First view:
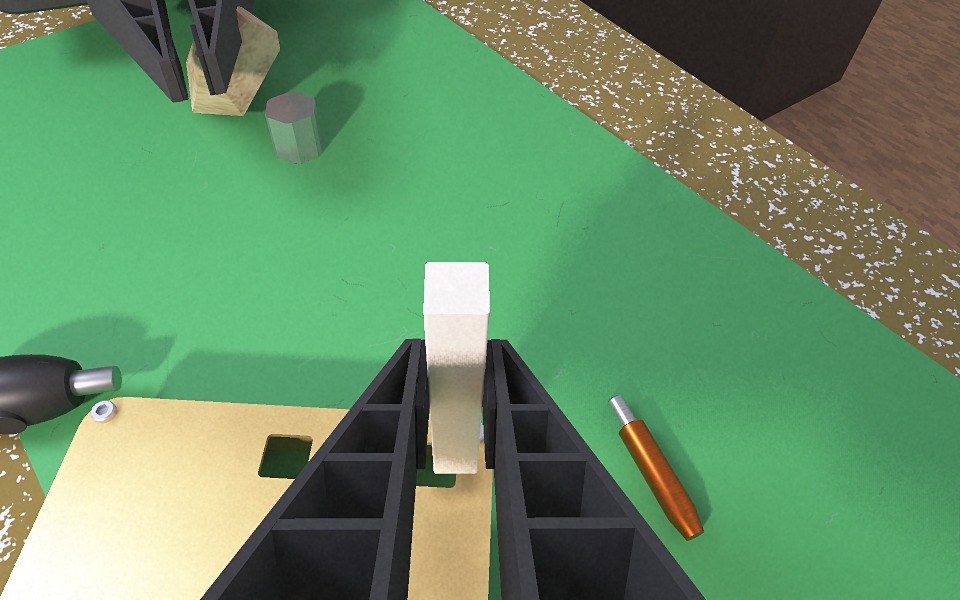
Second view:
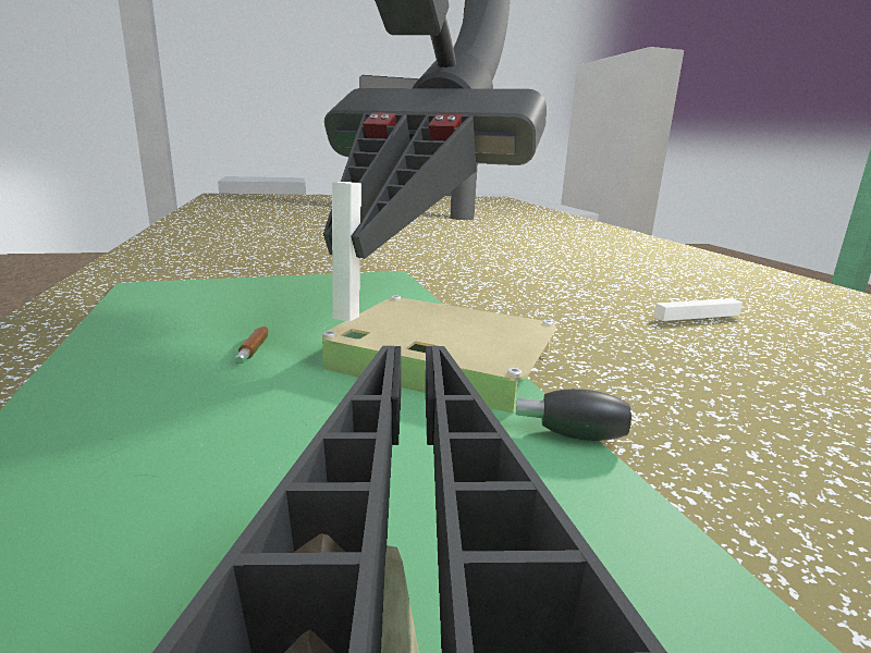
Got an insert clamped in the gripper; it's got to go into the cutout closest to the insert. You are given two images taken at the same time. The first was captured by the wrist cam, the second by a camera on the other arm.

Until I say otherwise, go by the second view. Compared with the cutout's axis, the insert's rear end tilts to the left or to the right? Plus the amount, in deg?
Right, 1.3°
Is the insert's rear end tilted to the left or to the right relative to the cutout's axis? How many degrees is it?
Right, 1.3°
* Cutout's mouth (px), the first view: (433, 464)
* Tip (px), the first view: (455, 452)
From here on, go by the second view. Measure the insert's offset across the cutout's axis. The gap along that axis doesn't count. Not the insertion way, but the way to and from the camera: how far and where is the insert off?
3.5 mm too far from the camera
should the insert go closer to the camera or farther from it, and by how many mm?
closer to the camera, 3.5 mm
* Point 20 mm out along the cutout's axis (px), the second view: (354, 299)
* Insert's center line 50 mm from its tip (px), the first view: (456, 354)
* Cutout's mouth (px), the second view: (355, 333)
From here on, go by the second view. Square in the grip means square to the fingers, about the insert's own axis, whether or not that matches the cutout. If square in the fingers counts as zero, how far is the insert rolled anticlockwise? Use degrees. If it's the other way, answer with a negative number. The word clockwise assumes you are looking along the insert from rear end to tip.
0.0
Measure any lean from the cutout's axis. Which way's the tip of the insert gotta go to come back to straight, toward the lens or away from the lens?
Away
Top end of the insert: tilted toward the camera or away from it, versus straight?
Away
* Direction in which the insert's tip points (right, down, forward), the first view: [-0.03, 0.58, 0.81]
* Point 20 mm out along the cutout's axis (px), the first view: (431, 430)
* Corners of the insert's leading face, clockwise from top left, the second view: (331, 318), (342, 313), (359, 316), (350, 321)
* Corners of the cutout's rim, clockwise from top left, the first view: (412, 441), (458, 444), (455, 488), (407, 485)
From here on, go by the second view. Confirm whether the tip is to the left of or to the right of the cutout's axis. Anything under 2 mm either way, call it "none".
Left
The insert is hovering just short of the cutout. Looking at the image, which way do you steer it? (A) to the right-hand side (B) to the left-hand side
A
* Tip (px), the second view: (345, 317)
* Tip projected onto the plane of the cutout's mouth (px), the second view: (346, 331)
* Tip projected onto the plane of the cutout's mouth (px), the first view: (455, 466)
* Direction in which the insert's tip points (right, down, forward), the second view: [-0.05, 0.96, 0.28]
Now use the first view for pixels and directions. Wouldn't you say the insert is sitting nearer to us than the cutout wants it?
Yes
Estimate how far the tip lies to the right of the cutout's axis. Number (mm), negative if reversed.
6.0
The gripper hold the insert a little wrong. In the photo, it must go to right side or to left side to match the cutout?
Left side
